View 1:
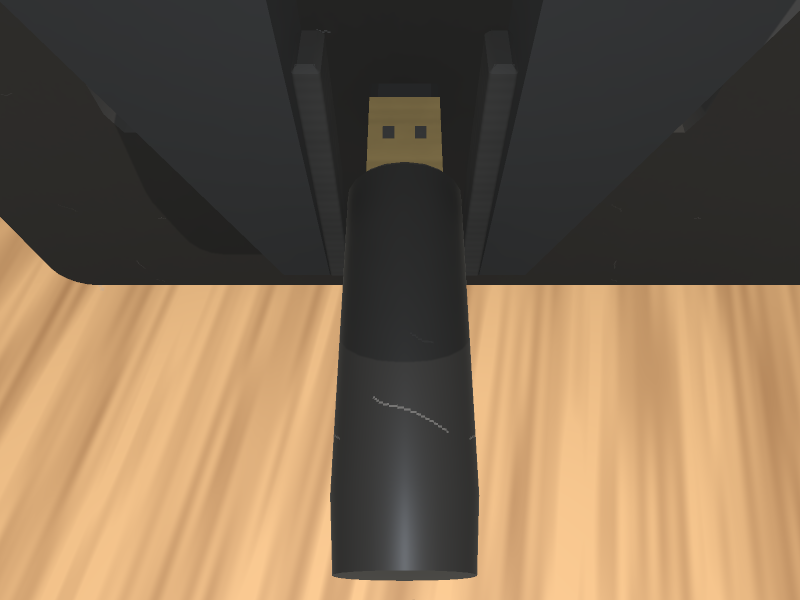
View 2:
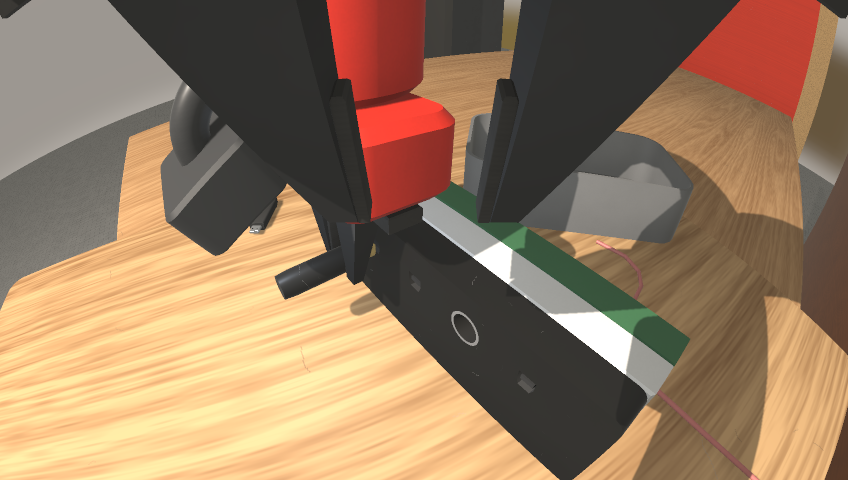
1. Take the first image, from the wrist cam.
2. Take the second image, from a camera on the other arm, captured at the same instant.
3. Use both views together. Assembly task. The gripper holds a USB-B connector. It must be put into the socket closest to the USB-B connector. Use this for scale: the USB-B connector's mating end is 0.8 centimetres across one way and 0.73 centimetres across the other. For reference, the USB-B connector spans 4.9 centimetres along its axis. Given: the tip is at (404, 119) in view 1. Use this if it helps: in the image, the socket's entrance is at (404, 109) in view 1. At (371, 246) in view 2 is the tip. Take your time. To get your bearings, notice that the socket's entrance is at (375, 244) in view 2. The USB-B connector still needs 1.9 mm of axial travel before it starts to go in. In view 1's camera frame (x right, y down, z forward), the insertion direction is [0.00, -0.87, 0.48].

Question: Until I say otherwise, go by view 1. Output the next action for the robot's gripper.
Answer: It's lined up and straight, so slide it straight in.
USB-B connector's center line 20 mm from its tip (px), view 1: (404, 260)
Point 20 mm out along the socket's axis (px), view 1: (404, 245)
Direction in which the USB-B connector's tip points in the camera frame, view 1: [0.00, -0.87, 0.48]
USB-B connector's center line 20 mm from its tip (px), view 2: (336, 262)
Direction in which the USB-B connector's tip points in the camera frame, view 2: [0.79, -0.38, 0.48]
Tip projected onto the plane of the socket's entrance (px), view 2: (375, 244)
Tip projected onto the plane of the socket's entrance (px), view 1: (404, 108)
